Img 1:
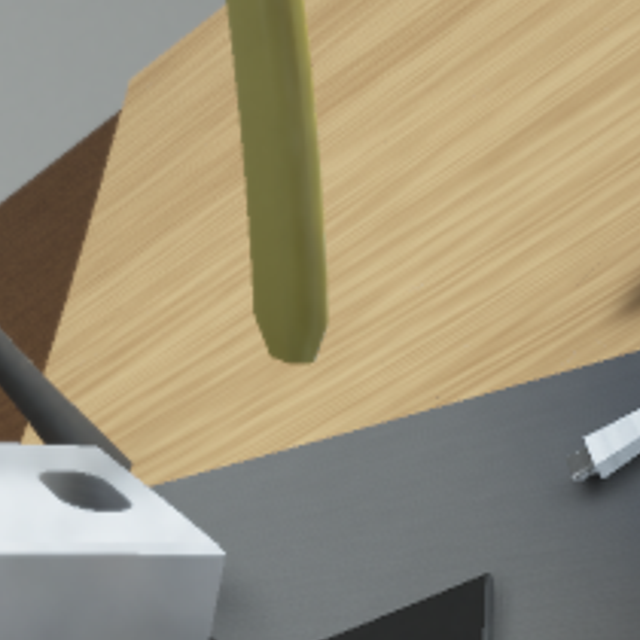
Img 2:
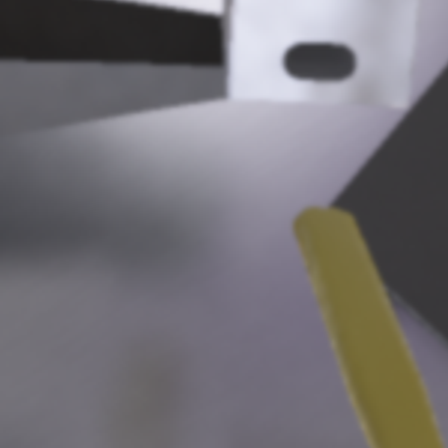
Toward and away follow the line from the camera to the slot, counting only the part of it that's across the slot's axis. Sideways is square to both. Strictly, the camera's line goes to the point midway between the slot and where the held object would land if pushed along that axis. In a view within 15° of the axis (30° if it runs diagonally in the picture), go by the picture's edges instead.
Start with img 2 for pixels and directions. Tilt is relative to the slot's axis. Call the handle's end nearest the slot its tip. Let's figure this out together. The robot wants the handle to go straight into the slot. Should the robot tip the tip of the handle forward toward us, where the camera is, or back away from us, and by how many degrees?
Forward toward us, 8.0 degrees.
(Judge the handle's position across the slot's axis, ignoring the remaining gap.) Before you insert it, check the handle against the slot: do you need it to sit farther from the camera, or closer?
Closer
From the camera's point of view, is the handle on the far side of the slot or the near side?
The far side
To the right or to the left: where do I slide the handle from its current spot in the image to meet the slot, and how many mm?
To the right, 4 mm
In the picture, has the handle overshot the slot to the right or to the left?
It has overshot to the left.
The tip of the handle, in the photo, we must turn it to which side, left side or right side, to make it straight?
right
